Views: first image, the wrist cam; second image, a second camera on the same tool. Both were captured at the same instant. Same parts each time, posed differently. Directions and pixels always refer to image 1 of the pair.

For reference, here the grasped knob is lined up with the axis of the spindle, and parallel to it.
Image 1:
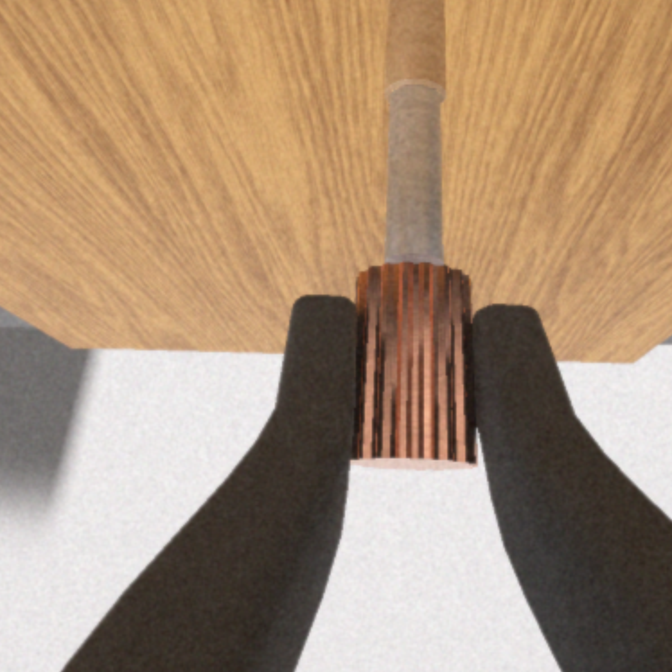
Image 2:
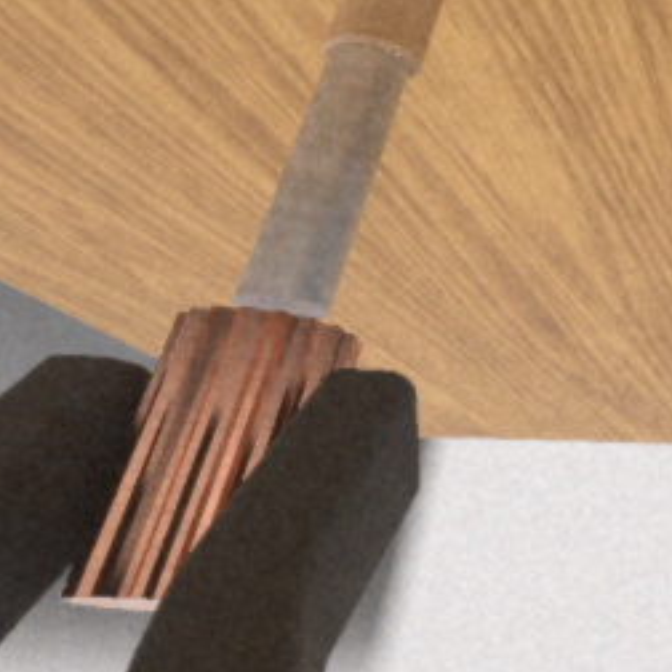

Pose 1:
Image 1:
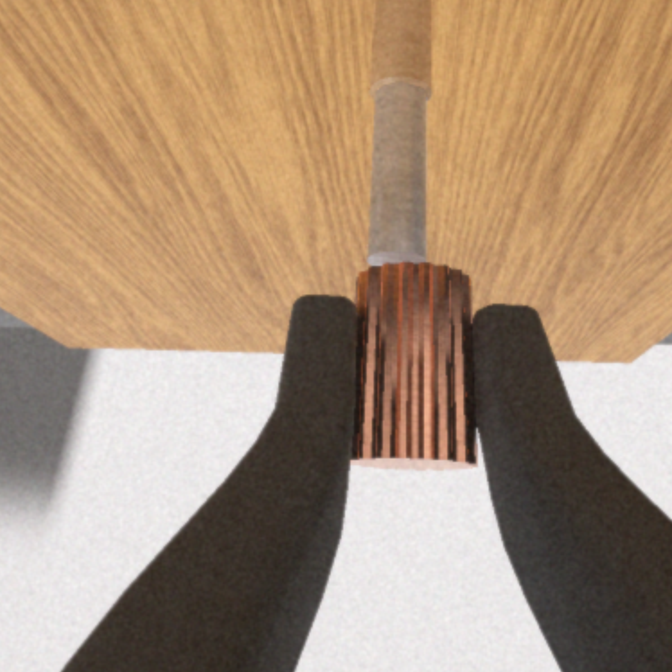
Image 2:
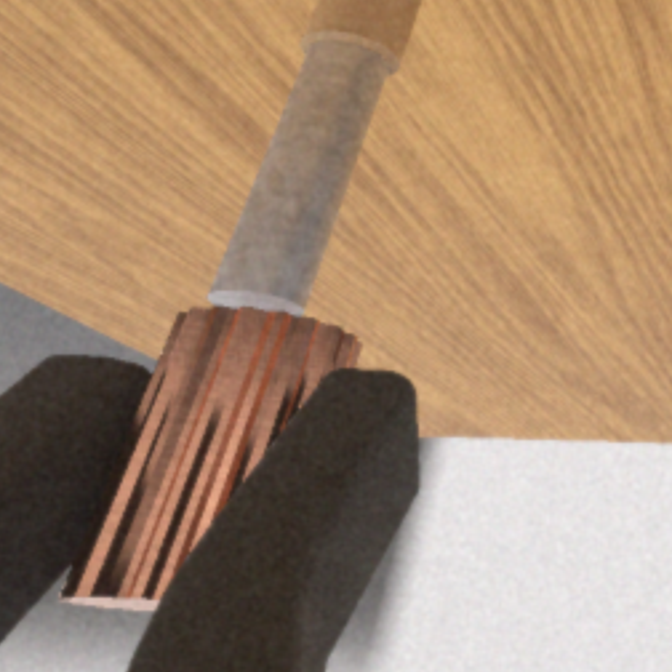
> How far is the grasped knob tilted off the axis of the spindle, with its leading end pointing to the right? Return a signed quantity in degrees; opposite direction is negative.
0
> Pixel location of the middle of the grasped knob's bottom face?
[413, 279]

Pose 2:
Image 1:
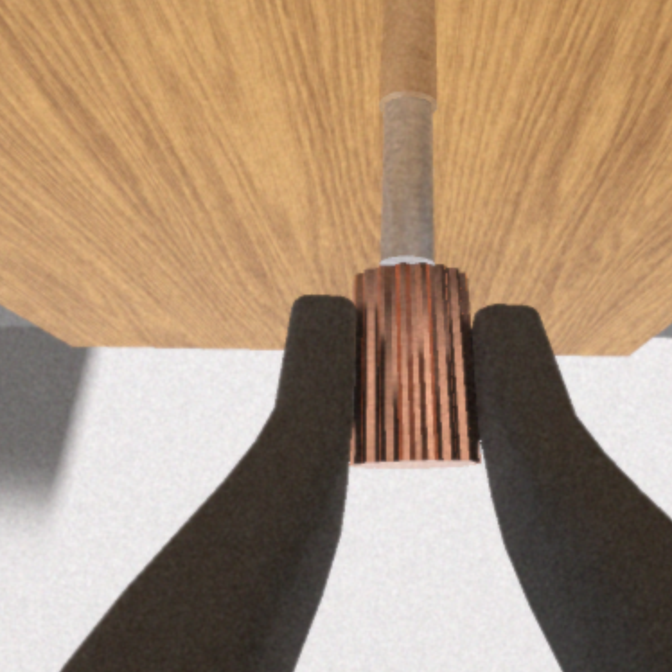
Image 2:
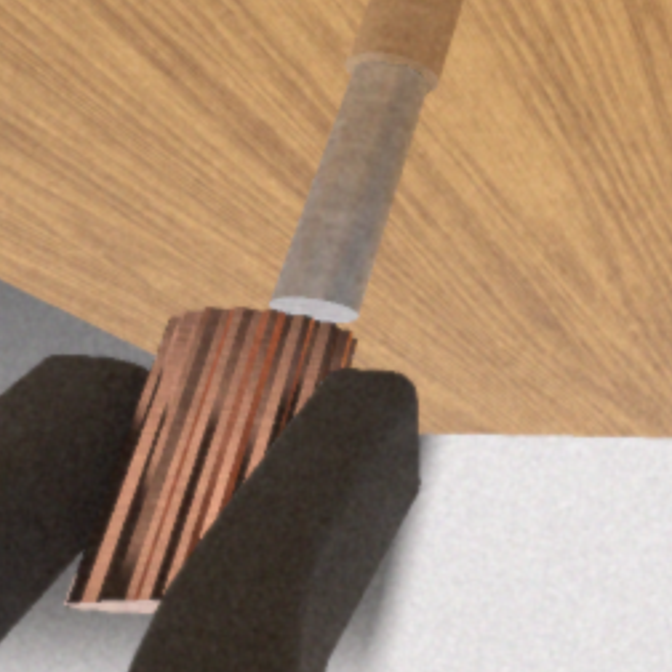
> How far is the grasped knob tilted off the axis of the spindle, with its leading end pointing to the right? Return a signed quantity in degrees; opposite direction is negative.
-2
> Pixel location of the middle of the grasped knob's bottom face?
[410, 279]

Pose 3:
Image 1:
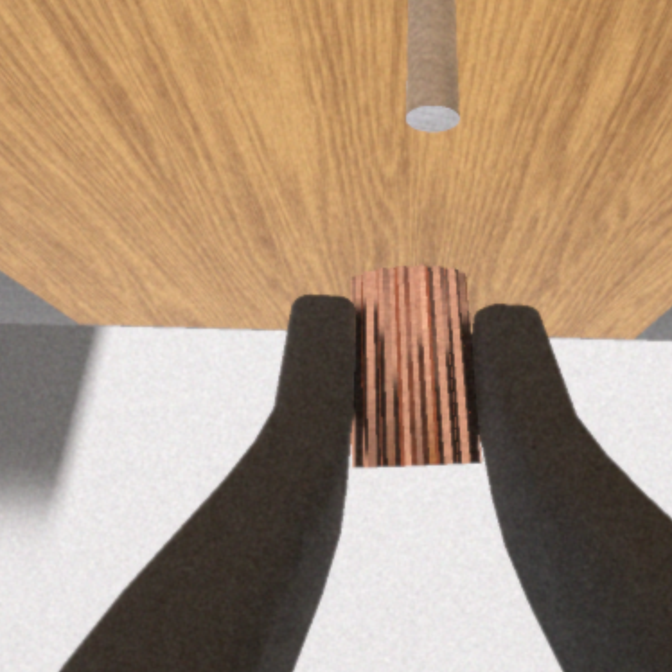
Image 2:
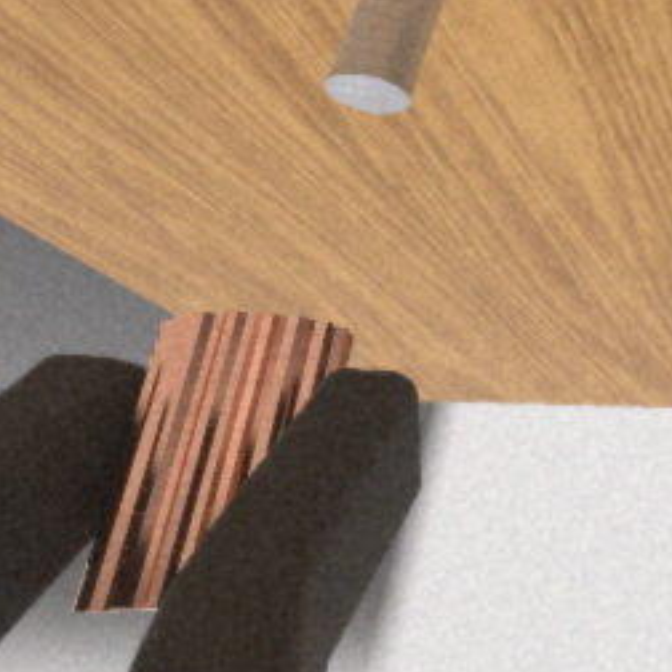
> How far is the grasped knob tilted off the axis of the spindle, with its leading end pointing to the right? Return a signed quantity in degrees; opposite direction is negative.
-3
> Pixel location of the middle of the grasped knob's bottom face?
[408, 279]
